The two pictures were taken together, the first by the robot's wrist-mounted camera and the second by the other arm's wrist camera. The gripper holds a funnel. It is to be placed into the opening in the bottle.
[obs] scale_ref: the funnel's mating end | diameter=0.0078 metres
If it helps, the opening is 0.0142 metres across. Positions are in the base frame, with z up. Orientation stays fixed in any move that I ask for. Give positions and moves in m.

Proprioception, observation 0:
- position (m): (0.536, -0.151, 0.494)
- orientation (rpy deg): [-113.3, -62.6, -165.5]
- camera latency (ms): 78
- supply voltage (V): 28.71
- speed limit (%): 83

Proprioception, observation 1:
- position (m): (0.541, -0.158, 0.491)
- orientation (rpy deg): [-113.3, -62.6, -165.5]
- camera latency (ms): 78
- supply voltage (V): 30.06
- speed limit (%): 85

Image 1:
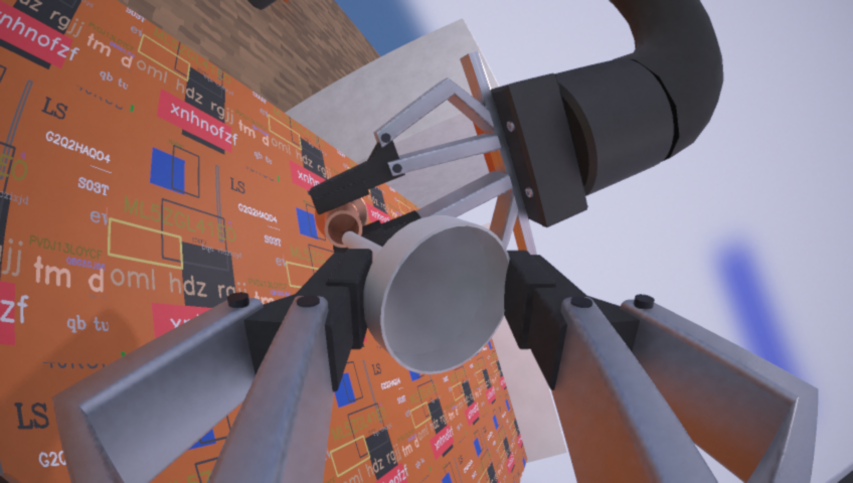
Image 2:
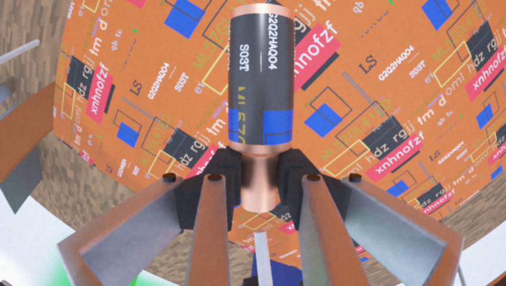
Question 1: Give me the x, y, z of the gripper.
(0.541, -0.158, 0.491)

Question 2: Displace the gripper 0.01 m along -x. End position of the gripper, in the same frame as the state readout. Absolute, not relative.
(0.531, -0.158, 0.491)

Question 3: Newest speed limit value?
85%

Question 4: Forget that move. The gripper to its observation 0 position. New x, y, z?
(0.536, -0.151, 0.494)
